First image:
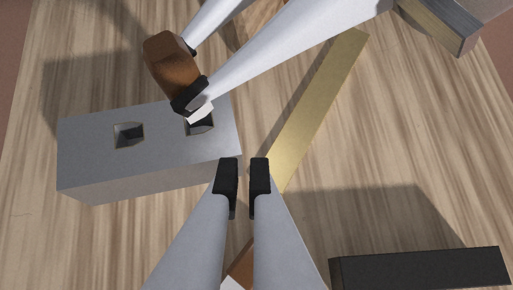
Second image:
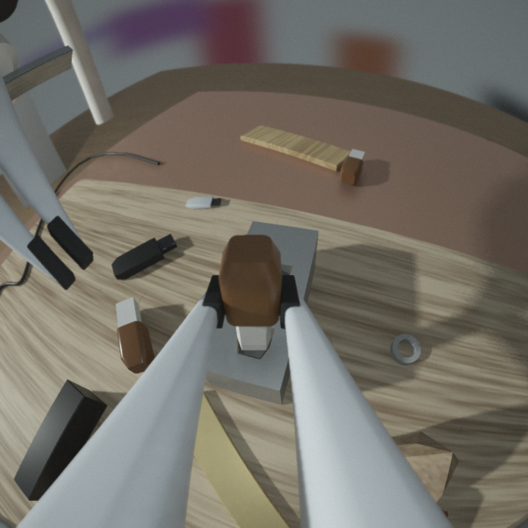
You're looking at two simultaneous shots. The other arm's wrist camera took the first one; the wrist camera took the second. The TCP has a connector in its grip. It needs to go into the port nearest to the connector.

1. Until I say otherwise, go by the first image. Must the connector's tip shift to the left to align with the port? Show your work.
Lower end at (197, 108), port at (198, 121)
Gap along the axis ≈ 9.9 mm
Pushed straight in, it lands at (200, 117)
Its miss has a component of 3.2 px to the right
Scale that way ≈ 2.04 px/mm
Offset = 3.2 / 2.04 = 1.6 mm
So: yes
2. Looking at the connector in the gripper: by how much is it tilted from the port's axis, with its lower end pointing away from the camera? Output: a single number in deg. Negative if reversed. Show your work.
Lower end at (197, 108)
30 mm back along its center line: (174, 69)
If it were straight, that would be at (185, 69)
The difference has a component of 3.8 px further from the camera
At about 2.17 px/mm, that's 3.8 / 2.17 = 1.8 mm
Its tail end leans asin(1.8 / 30) = 3° that way, so its lower end points nearer to the camera
So: -3
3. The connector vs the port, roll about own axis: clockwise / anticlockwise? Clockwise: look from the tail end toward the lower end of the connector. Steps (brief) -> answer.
Across its lower end, its midline runs from (185, 114) to (210, 101)
Matched to the port, that would run from (184, 111) to (211, 104)
So it's rolled about 16° anticlockwise
So: anticlockwise
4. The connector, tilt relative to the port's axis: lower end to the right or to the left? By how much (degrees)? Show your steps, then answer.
Lower end at (197, 108)
30 mm back along its center line: (174, 69)
If it were straight, that would be at (185, 69)
The difference has a component of 10.4 px to the left
At about 2.66 px/mm, that's 10.4 / 2.66 = 3.9 mm
Its tail end leans asin(3.9 / 30) = 7° that way, so its lower end points to the right
So: right, 7 degrees
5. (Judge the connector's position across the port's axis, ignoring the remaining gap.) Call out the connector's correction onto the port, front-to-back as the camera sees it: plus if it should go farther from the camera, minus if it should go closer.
-1.6 mm
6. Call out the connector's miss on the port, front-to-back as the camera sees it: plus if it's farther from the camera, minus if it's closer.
+1.6 mm
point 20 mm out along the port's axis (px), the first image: (191, 100)
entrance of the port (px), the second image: (253, 340)
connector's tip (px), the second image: (254, 335)
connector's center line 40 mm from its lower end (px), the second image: (250, 257)
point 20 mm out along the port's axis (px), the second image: (247, 318)
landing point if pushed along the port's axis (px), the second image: (257, 344)
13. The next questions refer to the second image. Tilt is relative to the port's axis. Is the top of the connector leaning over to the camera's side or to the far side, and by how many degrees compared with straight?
To the far side, 5 degrees.
